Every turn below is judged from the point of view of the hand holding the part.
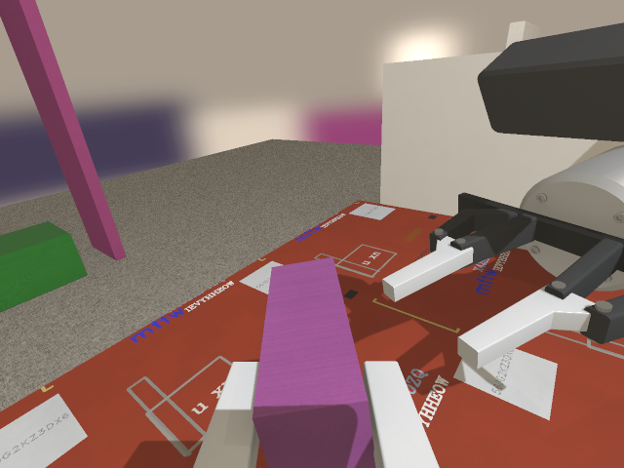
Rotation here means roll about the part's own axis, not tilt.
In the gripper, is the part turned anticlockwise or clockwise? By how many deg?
anticlockwise, 9°
